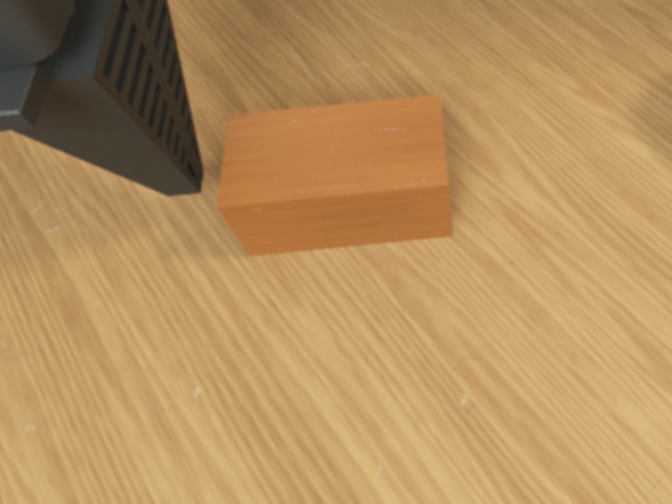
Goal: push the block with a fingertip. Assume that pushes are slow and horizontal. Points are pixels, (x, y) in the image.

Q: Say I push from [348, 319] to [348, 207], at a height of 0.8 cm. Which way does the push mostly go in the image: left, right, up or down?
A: up

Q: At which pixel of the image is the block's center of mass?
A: [343, 176]

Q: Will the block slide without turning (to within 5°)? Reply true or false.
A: true
